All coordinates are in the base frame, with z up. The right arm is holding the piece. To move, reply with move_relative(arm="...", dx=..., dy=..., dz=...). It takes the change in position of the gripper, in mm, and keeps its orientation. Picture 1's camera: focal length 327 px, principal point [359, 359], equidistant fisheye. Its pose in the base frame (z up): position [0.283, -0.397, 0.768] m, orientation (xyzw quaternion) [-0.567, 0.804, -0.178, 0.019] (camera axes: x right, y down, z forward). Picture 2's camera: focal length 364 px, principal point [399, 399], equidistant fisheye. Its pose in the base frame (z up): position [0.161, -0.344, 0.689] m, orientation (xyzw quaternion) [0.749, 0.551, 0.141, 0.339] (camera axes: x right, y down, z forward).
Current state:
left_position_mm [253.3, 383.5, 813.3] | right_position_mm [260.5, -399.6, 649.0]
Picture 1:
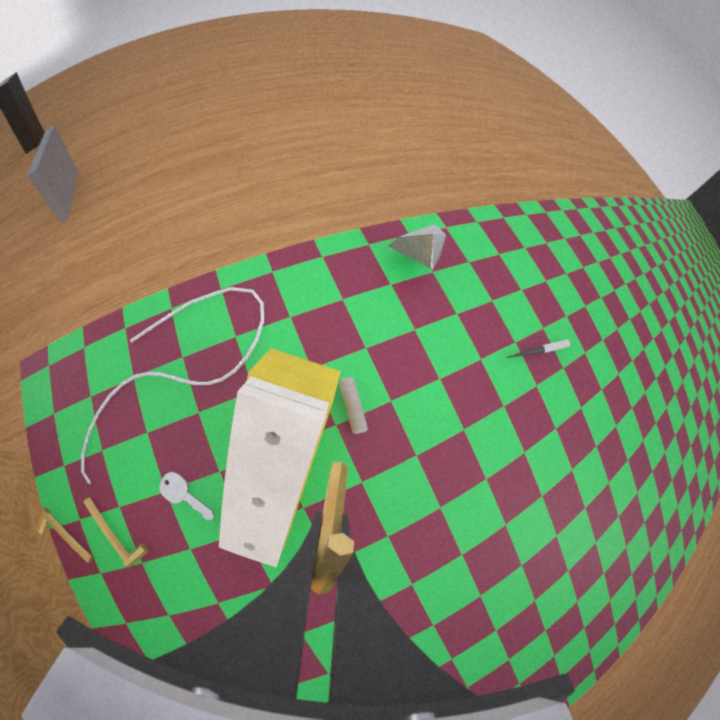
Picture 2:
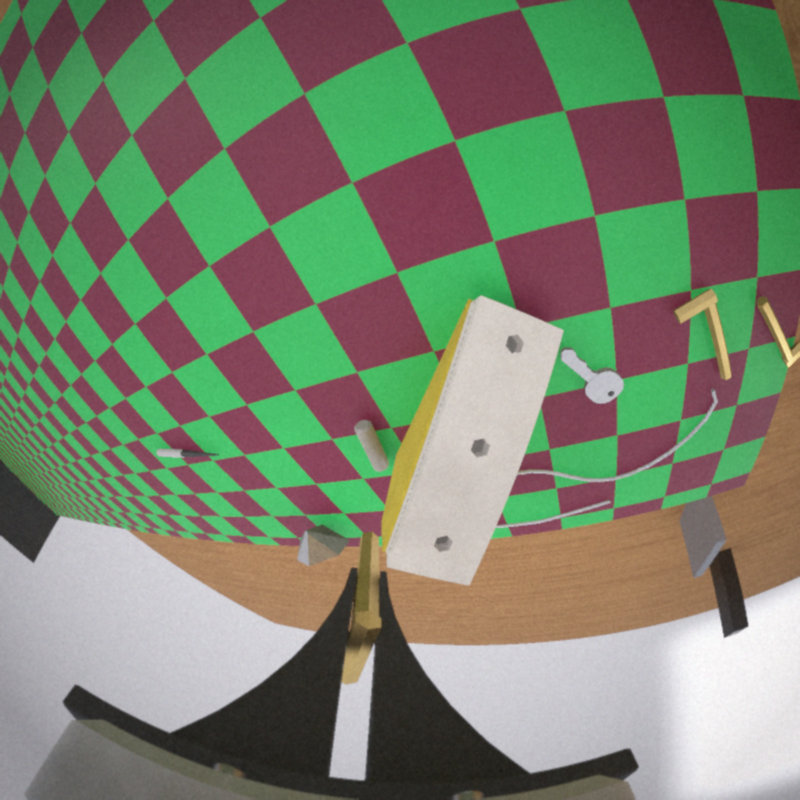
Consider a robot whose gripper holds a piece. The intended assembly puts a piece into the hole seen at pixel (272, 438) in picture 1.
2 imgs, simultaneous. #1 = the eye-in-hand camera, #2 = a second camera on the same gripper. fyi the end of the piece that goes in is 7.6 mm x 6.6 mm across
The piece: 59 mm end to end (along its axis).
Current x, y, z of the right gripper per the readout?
[260.5, -399.6, 649.0]
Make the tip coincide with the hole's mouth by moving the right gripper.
move_relative(arm="right", dx=21.7, dy=23.1, dz=-8.1)
